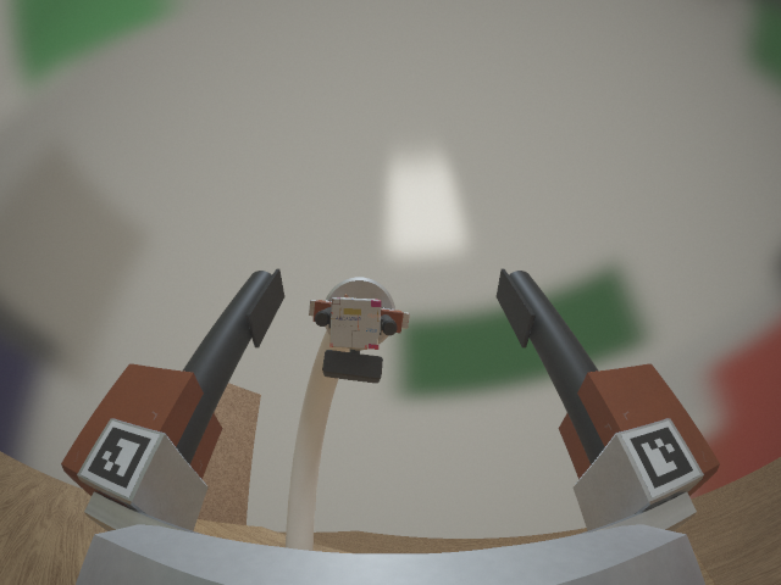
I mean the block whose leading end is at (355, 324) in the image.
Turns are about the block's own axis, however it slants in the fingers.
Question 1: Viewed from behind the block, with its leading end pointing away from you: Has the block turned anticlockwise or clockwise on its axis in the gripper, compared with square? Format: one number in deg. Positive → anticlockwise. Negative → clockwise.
-4.4
